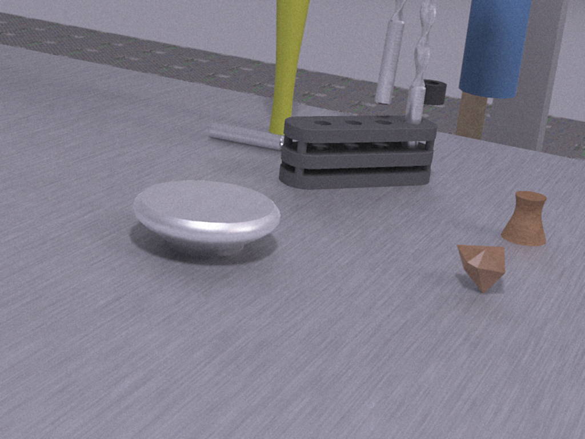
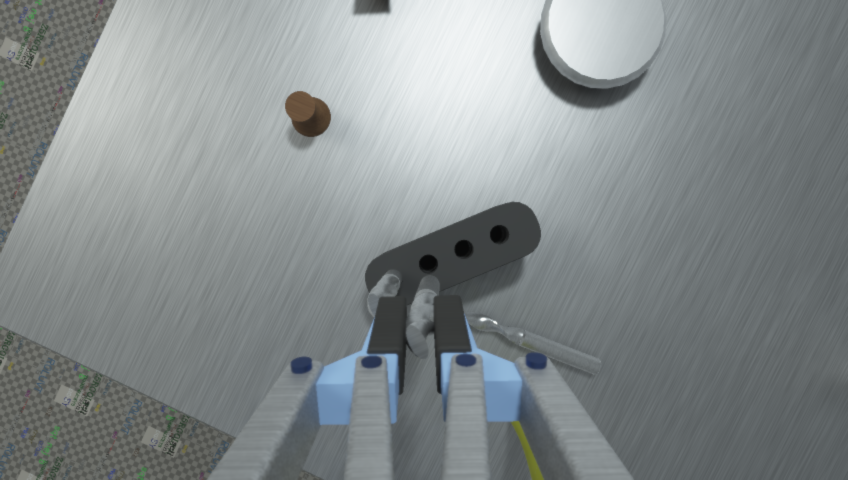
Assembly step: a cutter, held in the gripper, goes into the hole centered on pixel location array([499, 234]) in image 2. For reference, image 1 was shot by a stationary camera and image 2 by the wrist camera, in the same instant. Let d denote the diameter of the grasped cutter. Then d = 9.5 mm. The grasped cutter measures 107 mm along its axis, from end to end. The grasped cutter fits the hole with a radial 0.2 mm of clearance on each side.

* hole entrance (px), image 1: (322, 123)
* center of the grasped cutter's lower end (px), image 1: (382, 103)
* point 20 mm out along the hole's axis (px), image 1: (326, 87)
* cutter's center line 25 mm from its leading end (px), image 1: (390, 60)
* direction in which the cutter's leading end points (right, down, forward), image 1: [-0.14, 0.94, 0.31]
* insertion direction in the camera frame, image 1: [-0.10, 0.94, 0.32]
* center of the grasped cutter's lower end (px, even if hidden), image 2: (429, 284)
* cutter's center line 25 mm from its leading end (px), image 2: (428, 292)
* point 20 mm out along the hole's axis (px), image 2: (506, 235)
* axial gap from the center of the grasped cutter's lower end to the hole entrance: 9.1 mm
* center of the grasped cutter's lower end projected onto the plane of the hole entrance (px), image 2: (429, 282)
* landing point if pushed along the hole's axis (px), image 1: (380, 118)
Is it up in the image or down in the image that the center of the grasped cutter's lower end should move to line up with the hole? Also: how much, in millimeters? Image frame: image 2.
24.2 mm up
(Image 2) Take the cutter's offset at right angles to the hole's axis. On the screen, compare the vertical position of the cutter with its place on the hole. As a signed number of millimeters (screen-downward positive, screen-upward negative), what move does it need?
-24.2 mm
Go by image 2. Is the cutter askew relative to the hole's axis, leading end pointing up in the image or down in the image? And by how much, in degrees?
1 degree up
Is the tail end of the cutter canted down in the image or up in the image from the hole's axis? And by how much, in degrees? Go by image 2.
1 degree down
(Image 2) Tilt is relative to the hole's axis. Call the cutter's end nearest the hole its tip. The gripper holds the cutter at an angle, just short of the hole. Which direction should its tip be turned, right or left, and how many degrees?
Left, 2 degrees
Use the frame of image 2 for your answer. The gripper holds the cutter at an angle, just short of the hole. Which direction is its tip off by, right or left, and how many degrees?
Right, 2 degrees
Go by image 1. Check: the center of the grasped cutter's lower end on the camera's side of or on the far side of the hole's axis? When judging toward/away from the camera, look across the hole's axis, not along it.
far side
